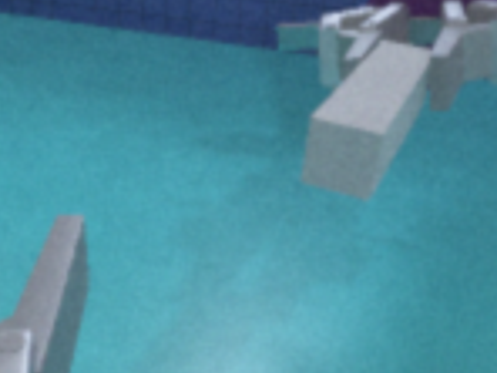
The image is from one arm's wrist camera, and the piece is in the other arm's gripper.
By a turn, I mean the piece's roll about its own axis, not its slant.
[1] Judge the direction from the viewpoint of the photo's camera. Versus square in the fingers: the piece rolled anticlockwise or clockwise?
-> clockwise
